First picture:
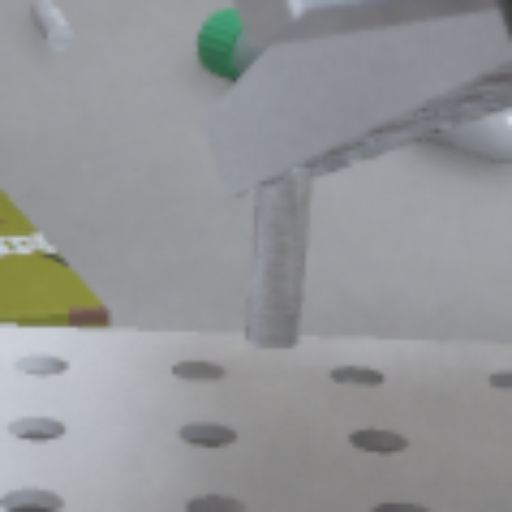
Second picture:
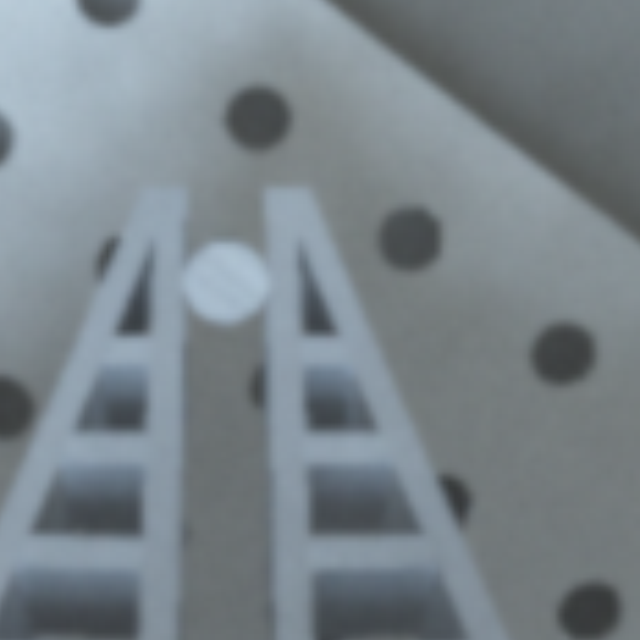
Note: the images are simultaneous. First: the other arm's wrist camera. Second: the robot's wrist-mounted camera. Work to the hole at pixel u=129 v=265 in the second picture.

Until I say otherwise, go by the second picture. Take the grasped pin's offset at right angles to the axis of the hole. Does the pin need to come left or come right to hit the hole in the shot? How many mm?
Left, 9.9 mm
